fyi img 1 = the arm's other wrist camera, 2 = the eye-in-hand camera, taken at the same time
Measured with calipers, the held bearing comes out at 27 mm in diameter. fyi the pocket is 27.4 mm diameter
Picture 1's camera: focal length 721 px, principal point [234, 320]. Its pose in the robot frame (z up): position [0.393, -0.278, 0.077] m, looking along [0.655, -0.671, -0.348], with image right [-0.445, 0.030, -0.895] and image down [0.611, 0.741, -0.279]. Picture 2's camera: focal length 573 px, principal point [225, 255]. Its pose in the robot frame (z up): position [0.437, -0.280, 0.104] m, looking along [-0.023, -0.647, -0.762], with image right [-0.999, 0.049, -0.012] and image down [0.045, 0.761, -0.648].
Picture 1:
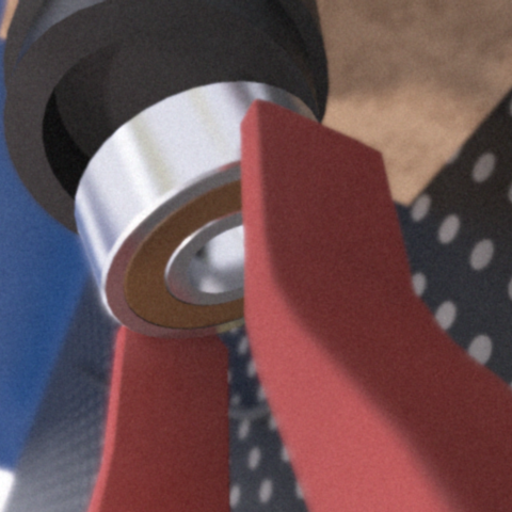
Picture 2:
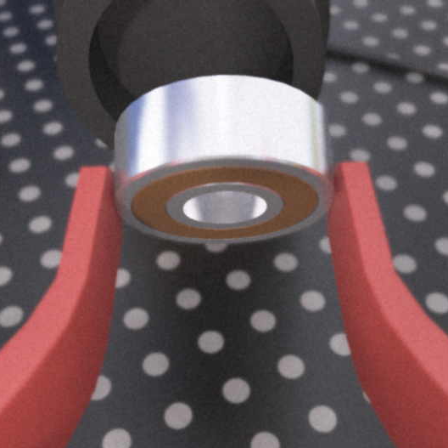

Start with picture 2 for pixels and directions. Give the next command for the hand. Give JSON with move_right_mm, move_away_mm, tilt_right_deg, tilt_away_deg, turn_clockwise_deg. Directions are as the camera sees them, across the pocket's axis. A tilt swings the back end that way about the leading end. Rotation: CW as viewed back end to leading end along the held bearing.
{"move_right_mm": -4.1, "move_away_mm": -3.1, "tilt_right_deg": -2, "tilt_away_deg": -22, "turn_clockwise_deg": 0}
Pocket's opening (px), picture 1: [164, 149]
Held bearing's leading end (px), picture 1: [203, 190]
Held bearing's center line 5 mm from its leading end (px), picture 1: [220, 225]
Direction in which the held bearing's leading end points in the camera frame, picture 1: [-0.36, -0.80, 0.48]
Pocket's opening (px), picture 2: [191, 74]
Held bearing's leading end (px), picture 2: [222, 139]
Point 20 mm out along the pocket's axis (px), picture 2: [187, 174]
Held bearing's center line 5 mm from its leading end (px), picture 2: [223, 174]
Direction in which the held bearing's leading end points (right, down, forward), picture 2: [-0.04, -0.95, 0.31]
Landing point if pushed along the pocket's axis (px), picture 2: [221, 95]
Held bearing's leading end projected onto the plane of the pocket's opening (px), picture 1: [204, 134]
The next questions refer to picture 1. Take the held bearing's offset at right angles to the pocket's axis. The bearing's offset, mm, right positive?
4.5 mm
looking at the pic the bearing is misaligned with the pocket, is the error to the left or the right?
to the right
